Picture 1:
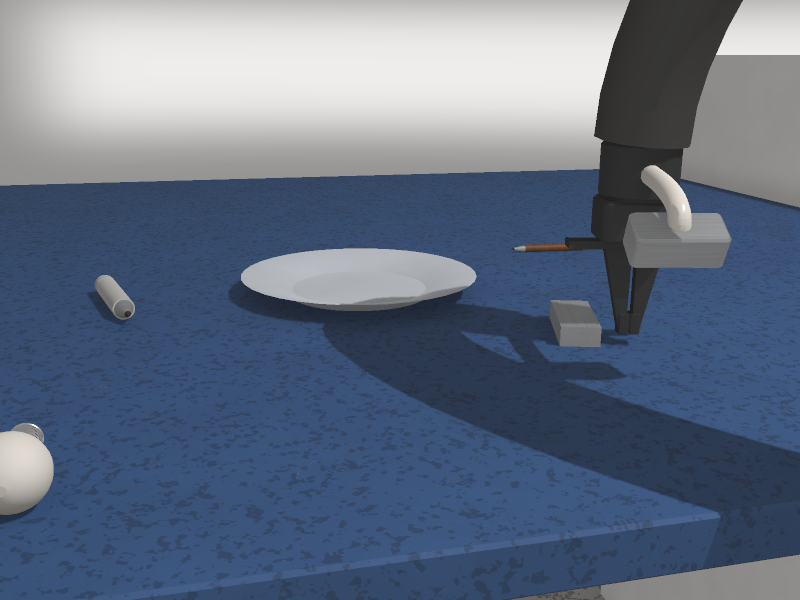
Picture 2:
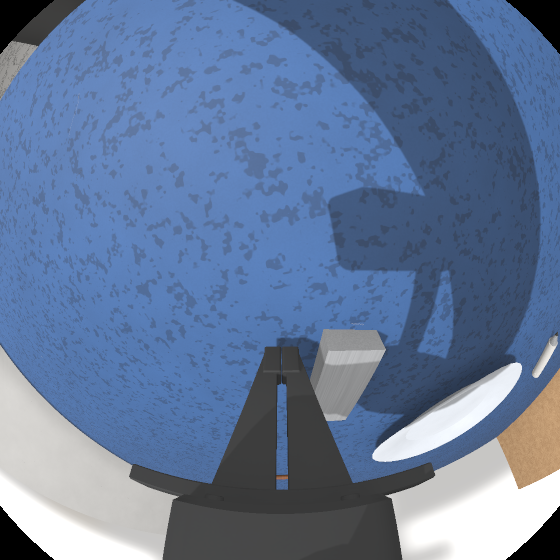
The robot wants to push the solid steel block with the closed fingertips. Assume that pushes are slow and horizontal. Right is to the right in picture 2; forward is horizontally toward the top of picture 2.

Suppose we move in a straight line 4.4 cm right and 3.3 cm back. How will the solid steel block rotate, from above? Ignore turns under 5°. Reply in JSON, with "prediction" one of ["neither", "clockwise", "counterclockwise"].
{"prediction": "clockwise"}

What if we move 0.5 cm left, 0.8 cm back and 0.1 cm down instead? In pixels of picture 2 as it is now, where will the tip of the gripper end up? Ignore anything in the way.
(271, 362)

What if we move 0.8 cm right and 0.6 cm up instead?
(298, 362)

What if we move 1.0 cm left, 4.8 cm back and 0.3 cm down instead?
(266, 399)
